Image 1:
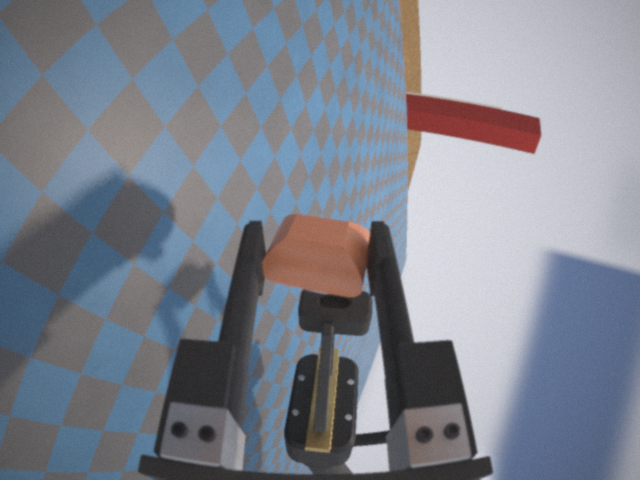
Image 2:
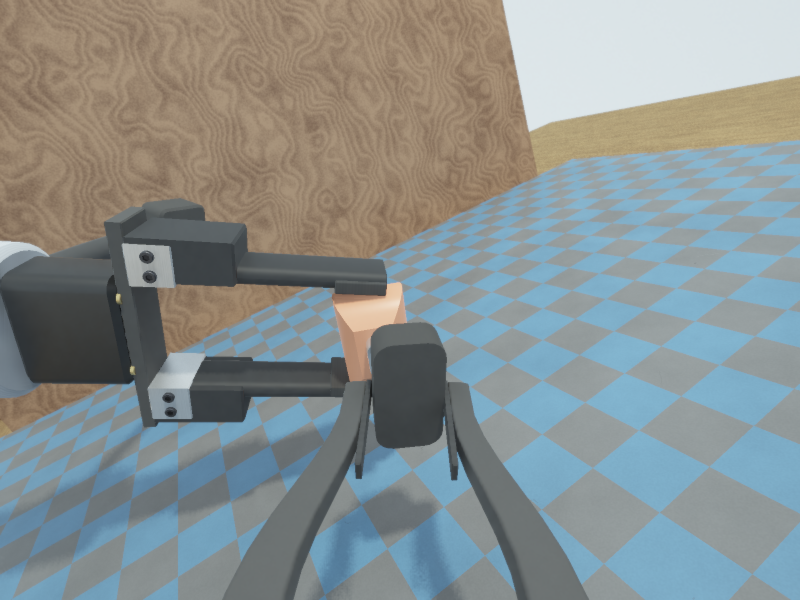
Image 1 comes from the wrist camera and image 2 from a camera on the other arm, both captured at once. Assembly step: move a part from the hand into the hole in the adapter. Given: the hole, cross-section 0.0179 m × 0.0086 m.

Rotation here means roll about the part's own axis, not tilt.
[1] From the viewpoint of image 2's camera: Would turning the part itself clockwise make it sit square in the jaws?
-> yes
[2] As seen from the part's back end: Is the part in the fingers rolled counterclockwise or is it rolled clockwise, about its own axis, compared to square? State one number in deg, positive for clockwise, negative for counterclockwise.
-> +13
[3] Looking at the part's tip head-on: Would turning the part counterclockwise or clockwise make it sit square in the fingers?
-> clockwise
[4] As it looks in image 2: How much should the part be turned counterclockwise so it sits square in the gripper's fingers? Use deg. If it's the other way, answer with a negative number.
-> -13
